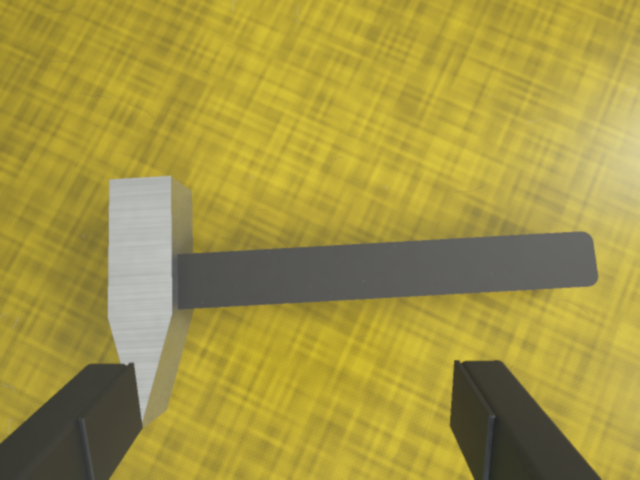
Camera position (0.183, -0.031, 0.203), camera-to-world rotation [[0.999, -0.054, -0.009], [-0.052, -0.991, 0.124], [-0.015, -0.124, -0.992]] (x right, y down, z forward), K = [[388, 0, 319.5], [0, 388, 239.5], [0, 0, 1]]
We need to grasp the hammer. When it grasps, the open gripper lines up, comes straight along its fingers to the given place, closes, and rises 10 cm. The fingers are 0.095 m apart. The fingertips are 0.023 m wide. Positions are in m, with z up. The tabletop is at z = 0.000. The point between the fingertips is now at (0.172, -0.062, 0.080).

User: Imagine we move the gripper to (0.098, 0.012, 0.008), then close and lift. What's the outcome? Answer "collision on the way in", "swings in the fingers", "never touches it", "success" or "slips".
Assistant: success

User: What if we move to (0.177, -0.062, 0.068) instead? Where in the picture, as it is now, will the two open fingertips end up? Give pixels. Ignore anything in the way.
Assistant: (169, 385) and (454, 382)
